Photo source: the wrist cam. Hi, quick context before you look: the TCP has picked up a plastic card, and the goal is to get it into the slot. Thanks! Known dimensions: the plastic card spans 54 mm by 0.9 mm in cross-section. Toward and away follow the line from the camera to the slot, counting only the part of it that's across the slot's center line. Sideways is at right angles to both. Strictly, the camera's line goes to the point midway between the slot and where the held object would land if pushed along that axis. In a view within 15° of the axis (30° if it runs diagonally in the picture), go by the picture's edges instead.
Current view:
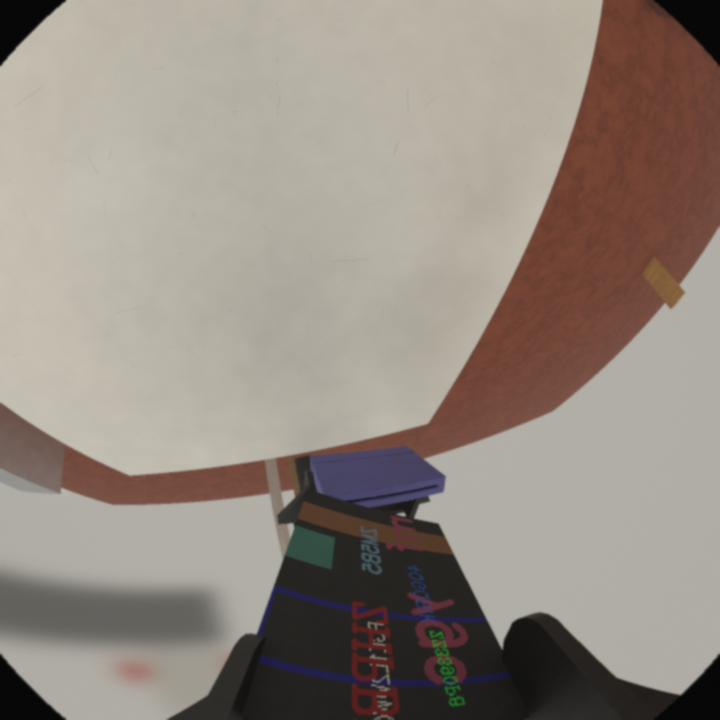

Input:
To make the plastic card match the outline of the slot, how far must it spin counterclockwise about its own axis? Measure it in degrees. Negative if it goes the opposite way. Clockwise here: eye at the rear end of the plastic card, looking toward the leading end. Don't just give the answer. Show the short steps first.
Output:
Across its leading end, its midline runs from [311, 490] to [434, 523]
Matched to the slot, that would run from [309, 508] to [440, 506]
So it's rolled about 19° clockwise
Final answer: 19
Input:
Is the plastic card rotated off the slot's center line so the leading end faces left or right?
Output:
right
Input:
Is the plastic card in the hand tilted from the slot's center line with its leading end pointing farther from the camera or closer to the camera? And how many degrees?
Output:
farther, 12°
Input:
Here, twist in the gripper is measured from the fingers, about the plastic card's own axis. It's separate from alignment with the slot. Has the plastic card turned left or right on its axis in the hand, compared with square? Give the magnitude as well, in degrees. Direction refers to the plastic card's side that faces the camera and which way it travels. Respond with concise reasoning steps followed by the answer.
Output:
Across its leading end, its midline runs from [311, 490] to [434, 523]
Square in the fingers, that would run from [309, 508] to [440, 506]
So it's rolled about 19° right
Final answer: right, 19°
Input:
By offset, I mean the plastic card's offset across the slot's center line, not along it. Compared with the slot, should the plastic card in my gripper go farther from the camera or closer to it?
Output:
It should go farther from the camera.
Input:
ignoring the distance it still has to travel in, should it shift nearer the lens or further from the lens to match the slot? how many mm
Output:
further from the lens, 16.6 mm
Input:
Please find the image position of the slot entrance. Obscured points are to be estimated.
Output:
[389, 495]
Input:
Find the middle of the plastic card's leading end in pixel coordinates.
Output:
[375, 510]
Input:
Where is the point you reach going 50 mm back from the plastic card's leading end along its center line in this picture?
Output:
[388, 605]
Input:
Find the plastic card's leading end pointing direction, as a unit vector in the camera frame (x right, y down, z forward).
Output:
[-0.01, -0.01, 1.00]
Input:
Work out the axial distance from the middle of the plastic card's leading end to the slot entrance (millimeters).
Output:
22.9 mm
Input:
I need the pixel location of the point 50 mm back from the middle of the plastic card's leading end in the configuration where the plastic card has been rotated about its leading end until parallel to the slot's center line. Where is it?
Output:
[441, 603]
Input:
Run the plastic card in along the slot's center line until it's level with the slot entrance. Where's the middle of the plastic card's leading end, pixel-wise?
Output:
[358, 483]
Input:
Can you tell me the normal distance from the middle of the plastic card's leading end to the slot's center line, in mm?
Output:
18.7 mm
